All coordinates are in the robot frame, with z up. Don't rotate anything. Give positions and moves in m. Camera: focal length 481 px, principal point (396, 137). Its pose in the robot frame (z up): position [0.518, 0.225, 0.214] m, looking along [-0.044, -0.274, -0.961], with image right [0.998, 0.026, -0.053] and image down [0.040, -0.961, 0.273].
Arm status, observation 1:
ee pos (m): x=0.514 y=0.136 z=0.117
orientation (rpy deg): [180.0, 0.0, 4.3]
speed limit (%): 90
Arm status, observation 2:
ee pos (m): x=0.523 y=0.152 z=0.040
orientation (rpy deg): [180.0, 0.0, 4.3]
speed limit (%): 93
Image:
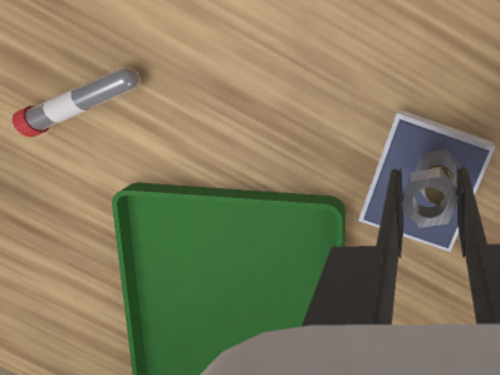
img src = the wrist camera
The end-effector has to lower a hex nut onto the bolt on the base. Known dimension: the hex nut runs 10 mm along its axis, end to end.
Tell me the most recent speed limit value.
93%
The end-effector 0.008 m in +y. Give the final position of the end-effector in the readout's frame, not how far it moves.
x=0.523 y=0.160 z=0.040
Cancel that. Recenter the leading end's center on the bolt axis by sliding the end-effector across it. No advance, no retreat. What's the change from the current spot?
x=0.004 y=0.000 z=0.000
